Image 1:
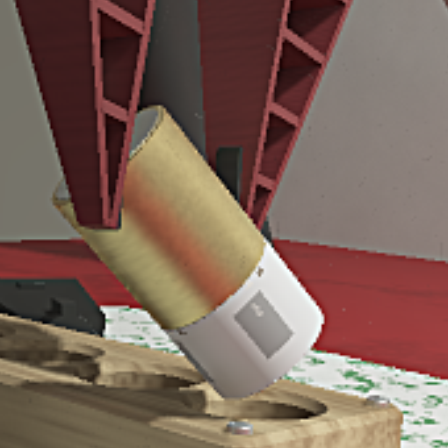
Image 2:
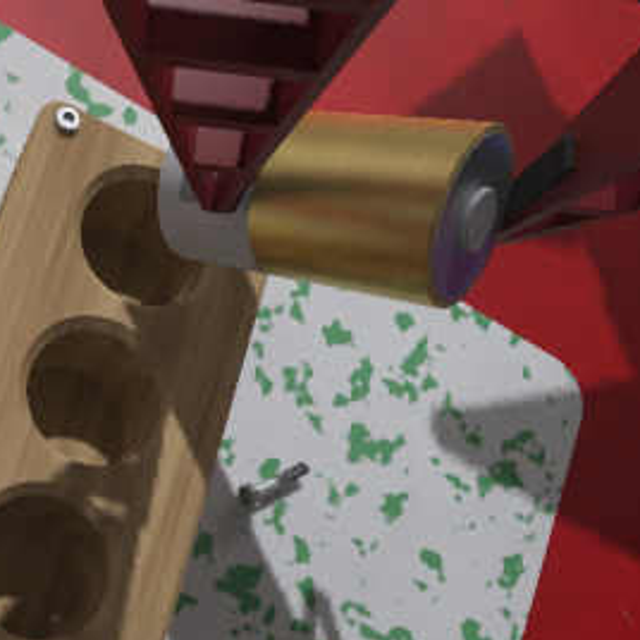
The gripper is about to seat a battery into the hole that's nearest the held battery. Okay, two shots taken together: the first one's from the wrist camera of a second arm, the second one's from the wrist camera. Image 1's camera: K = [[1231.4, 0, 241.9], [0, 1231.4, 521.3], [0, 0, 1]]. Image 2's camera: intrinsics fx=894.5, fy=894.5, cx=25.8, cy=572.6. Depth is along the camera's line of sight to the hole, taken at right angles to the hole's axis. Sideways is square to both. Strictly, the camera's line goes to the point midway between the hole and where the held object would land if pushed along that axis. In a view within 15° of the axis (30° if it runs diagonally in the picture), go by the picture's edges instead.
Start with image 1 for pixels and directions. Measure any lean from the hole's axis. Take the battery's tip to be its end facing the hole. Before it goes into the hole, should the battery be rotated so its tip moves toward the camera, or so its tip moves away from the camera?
It should be rotated so its tip moves toward the camera.
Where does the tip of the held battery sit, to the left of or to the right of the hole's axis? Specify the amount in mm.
2.3 mm right
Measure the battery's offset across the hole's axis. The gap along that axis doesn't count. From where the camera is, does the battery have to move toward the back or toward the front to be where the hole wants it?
back
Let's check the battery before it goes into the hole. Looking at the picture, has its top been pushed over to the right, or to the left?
Left
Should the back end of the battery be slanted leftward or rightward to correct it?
It should be slanted rightward.
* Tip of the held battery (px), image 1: [269, 352]
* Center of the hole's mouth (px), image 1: [254, 403]
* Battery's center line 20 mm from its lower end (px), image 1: [208, 278]
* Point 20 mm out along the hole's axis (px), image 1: [260, 306]
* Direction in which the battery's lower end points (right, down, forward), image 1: [0.59, 0.64, 0.49]
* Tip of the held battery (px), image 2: [201, 184]
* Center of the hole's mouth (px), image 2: [148, 237]
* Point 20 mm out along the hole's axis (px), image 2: [193, 178]
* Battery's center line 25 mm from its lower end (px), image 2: [323, 200]
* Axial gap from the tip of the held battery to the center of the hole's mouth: 11.9 mm
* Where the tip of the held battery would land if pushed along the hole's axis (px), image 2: [174, 218]
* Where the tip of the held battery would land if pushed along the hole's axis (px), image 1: [265, 411]
